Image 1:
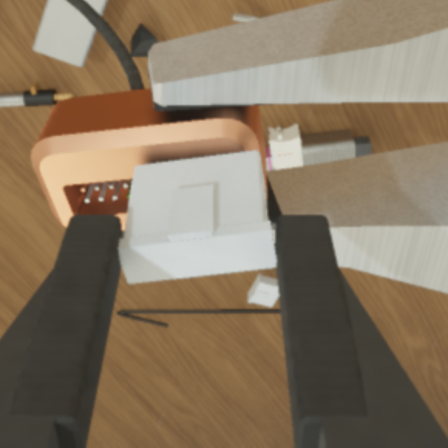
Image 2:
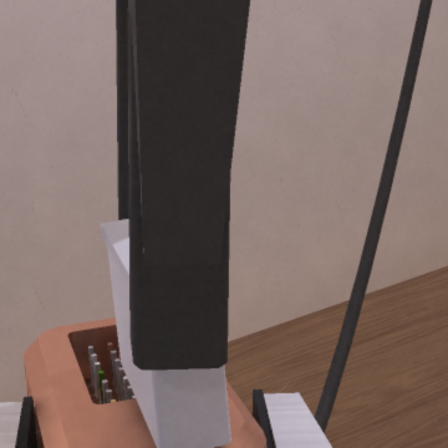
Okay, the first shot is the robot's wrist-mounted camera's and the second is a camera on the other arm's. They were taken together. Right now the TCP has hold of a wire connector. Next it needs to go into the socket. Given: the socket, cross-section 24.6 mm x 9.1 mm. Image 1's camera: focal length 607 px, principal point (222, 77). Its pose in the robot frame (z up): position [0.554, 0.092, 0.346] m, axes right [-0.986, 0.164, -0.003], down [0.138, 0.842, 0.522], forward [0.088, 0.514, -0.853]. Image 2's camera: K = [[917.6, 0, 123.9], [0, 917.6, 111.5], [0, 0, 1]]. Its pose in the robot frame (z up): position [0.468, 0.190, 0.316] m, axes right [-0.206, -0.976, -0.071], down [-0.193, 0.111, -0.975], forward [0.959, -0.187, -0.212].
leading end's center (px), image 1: (199, 173)
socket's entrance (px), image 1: (126, 196)
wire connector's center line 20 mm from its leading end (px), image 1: (197, 257)
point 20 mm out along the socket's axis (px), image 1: (105, 277)
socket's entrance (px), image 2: (110, 360)
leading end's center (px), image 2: (171, 399)
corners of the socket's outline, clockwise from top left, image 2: (66, 332), (124, 323), (162, 393), (93, 405)
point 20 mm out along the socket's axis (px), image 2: (97, 225)
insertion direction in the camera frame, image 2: [0.09, 0.98, 0.17]
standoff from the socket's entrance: 0.9 mm
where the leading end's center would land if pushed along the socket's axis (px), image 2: (172, 406)
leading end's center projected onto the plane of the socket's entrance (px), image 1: (200, 170)

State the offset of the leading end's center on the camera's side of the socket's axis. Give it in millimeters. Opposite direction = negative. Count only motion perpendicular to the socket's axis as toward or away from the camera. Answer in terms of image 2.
15.0

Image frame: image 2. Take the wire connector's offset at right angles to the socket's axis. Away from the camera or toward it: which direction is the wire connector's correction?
Away from the camera.

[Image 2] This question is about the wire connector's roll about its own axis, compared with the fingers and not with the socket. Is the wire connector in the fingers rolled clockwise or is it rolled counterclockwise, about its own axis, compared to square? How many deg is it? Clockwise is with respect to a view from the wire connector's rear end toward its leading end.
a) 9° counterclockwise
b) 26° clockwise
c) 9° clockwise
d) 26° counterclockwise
a

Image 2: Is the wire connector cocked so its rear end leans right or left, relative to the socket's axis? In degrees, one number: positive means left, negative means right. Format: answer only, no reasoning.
1

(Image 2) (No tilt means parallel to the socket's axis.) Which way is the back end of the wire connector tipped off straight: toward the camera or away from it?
The back end is tipped toward the camera.

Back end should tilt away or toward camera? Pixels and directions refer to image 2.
away

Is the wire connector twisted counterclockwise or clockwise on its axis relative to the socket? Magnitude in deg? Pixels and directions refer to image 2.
0°

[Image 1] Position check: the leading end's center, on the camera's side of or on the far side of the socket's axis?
camera's side

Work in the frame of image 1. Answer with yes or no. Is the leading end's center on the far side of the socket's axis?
no
